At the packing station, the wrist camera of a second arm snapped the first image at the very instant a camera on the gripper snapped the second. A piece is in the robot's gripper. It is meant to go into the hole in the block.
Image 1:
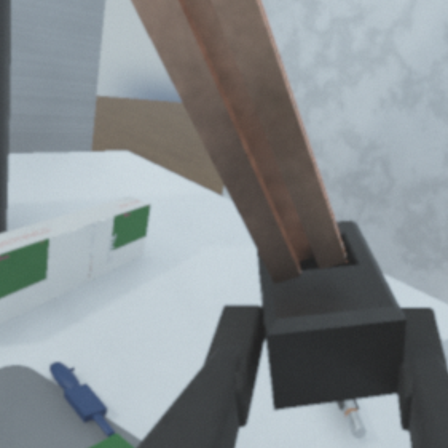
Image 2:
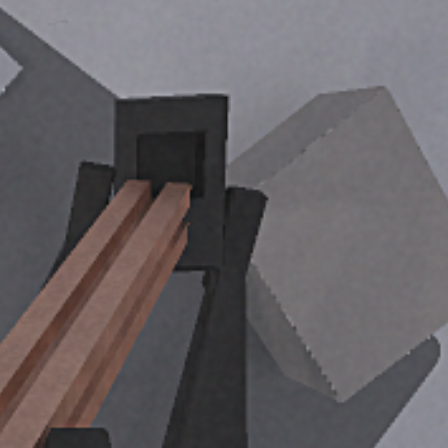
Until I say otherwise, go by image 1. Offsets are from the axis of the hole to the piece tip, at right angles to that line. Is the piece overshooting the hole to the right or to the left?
left

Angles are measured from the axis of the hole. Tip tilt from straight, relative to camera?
15° away from the camera.

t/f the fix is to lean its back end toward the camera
false

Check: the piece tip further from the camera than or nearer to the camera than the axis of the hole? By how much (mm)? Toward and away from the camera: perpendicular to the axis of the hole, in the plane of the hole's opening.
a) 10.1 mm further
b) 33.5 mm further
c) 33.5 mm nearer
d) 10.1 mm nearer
d

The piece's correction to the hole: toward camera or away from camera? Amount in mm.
Away from camera, 10.1 mm.

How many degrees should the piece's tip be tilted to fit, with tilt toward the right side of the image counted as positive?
-15°
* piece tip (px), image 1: (305, 247)
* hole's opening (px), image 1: (316, 250)
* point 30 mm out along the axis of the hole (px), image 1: (313, 118)
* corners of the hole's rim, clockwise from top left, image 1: (279, 237), (343, 232), (357, 263), (286, 270)
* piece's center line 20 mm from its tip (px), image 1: (273, 169)
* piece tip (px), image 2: (157, 211)
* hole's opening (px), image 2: (171, 167)
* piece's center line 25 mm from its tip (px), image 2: (130, 253)
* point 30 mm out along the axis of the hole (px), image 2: (183, 183)
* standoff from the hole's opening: 6.1 mm
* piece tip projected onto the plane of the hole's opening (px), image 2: (155, 207)
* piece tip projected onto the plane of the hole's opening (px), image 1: (306, 273)

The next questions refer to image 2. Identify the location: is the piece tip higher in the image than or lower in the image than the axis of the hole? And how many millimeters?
9.9 mm lower
